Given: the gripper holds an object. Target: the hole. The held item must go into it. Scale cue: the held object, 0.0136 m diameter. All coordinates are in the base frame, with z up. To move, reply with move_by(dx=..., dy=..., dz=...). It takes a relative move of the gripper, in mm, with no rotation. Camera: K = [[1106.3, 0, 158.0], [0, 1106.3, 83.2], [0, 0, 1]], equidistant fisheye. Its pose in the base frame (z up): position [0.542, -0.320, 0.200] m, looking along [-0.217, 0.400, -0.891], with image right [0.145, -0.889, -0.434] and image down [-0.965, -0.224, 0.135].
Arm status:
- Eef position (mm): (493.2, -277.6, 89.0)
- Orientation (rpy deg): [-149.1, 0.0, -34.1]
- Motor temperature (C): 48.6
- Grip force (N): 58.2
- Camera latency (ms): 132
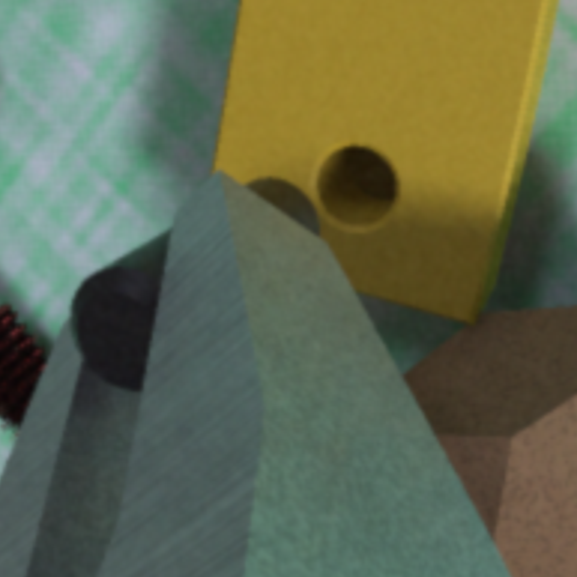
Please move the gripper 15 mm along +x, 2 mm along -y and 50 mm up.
move_by(dx=15.0, dy=-2.0, dz=50.0)

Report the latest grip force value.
58.2 N

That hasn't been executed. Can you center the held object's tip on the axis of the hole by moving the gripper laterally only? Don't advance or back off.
move_by(dx=-3.7, dy=-1.0, dz=0.0)
